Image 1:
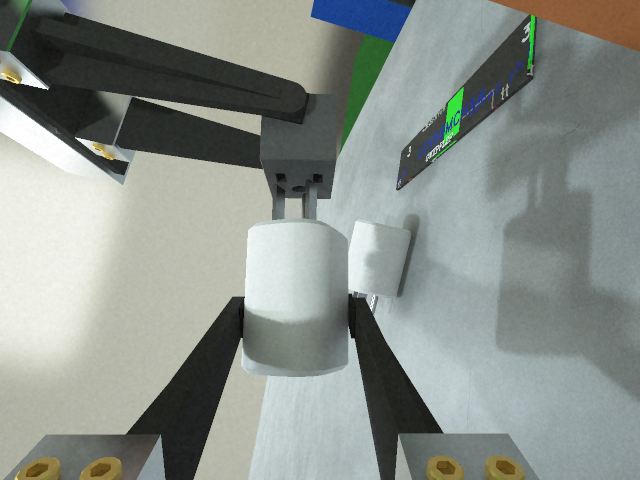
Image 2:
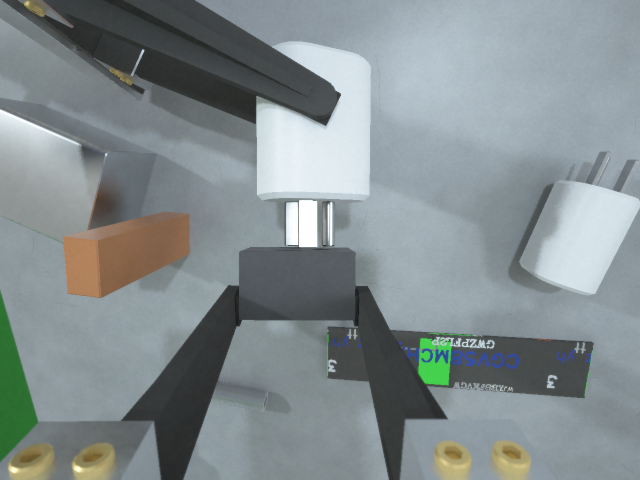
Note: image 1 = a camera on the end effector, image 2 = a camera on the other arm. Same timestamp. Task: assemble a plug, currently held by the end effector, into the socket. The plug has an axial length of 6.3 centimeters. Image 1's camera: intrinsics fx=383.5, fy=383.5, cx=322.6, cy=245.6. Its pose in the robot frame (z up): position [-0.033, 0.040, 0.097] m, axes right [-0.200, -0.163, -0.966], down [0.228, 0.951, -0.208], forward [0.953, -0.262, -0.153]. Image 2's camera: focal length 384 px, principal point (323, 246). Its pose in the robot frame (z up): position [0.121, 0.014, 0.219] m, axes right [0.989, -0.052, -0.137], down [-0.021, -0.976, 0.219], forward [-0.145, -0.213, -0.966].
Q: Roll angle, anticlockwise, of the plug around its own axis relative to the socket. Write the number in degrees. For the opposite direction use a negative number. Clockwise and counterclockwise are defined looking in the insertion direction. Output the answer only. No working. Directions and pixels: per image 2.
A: 24
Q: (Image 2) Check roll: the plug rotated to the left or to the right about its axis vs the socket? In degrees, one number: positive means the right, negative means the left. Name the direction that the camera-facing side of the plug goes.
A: 24
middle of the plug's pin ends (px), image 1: (301, 189)
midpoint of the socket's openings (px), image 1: (300, 183)
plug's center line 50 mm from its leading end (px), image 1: (298, 328)
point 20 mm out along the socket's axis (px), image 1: (298, 238)
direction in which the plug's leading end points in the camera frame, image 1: [0.01, -0.98, 0.20]
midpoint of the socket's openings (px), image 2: (304, 249)
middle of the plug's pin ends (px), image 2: (313, 246)
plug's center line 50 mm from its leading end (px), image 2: (313, 102)
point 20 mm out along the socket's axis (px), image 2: (304, 192)
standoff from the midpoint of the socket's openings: 0.9 mm
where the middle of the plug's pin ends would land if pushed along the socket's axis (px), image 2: (313, 249)
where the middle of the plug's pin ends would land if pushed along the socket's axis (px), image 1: (301, 186)
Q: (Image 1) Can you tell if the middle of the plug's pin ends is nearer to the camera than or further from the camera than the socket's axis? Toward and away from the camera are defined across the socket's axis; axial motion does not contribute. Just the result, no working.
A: further
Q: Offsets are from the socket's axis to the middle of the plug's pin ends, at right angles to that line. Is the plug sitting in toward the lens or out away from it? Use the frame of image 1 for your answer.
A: out
